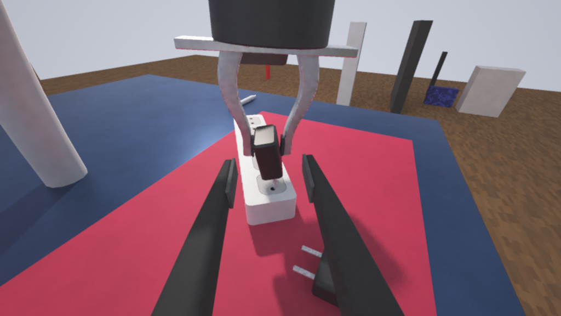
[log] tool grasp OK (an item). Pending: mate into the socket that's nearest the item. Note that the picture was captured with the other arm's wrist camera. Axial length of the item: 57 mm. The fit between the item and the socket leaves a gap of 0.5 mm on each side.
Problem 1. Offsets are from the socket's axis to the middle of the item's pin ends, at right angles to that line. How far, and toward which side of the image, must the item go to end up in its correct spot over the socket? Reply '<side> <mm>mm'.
left 4.6mm
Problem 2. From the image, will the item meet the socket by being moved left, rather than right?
Yes
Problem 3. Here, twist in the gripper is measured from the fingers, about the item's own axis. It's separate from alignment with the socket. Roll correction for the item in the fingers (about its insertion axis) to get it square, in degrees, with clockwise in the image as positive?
-6.4°
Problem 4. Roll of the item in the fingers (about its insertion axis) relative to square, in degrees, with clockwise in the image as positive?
6.4°
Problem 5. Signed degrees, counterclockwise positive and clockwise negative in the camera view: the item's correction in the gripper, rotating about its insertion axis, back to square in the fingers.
6.4°
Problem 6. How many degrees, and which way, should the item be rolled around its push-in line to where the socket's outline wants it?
11.5° counterclockwise.
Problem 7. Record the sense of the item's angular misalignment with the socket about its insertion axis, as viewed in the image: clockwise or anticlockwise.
clockwise
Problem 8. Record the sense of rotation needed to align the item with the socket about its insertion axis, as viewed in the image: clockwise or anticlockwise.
anticlockwise
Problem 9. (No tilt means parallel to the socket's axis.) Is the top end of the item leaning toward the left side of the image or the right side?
Left side
